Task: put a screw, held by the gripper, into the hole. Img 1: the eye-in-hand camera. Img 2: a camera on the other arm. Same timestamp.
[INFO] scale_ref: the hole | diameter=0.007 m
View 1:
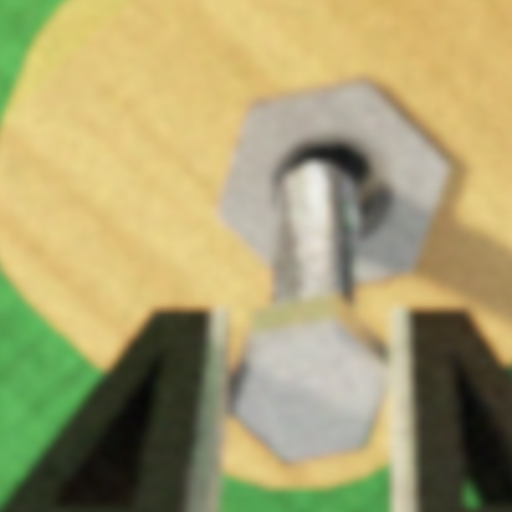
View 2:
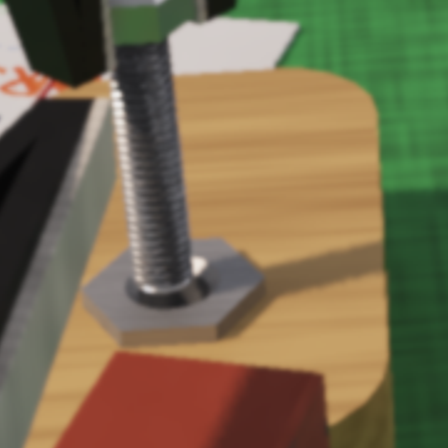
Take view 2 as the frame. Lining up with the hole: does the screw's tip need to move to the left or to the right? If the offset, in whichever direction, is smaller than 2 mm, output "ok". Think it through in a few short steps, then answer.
Tip at (164, 277), hole at (172, 282)
Gap along the axis ≈ 1.3 mm
Pushed straight in, it lands at (165, 288)
Its miss has a component of 7.5 px to the left
Scale that way ≈ 10.42 px/mm
Offset = 7.5 / 10.42 = 0.7 mm
Answer: ok
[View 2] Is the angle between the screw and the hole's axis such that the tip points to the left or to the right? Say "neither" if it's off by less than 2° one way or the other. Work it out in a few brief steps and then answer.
Tip at (164, 277)
20 mm back along its center line: (143, 95)
If it were straight, that would be at (143, 95)
The difference has a component of 0.0 px to the right
At about 10.91 px/mm, that's 0.0 / 10.91 = 0.0 mm
Its back end leans asin(0.0 / 20) = 0° that way
Answer: neither
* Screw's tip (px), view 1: (317, 199)
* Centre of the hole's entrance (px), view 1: (332, 191)
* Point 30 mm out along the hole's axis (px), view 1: (327, 370)
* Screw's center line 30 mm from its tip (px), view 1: (309, 382)
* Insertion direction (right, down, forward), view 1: [0.00, -0.38, 0.92]
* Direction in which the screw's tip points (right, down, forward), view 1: [0.00, -0.38, 0.92]
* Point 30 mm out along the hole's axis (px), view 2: (141, 6)
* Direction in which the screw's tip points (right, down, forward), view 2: [0.03, 0.90, 0.44]
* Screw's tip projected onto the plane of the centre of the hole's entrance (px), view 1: (317, 193)
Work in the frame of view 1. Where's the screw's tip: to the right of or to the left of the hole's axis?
Left
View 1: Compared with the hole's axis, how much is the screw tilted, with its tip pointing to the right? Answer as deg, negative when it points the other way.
0
